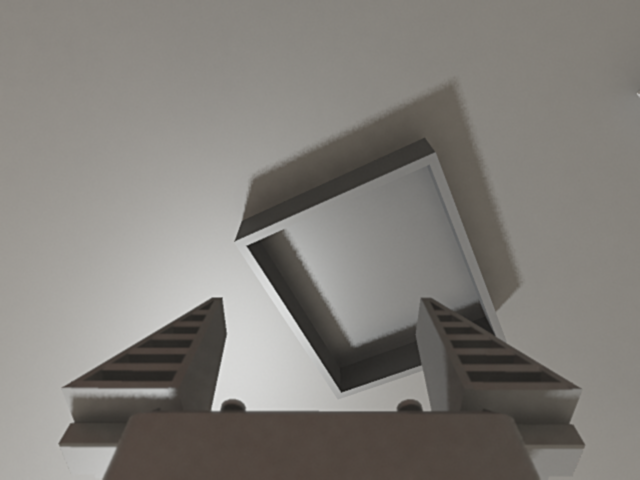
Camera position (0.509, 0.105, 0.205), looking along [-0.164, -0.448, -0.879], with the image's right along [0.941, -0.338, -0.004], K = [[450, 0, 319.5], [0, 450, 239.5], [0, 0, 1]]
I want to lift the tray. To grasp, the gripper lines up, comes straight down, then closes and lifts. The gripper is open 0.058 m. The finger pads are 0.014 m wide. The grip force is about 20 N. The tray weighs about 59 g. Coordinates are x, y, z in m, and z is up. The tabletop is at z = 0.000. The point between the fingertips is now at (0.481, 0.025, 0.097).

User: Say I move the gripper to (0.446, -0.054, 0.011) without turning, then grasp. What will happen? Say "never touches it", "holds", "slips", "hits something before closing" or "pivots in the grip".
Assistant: holds

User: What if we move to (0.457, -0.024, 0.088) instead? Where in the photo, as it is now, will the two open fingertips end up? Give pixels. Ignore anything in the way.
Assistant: (228, 417) and (383, 418)

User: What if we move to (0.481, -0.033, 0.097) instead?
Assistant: (295, 438) and (457, 438)

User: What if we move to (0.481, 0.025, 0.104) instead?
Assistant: (220, 331) and (422, 331)

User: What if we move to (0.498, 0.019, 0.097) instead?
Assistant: (286, 315) and (479, 315)

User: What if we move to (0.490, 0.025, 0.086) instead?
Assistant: (257, 286) and (439, 287)

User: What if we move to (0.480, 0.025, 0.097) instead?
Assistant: (221, 317) and (414, 317)

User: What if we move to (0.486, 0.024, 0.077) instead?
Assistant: (251, 277) and (422, 277)
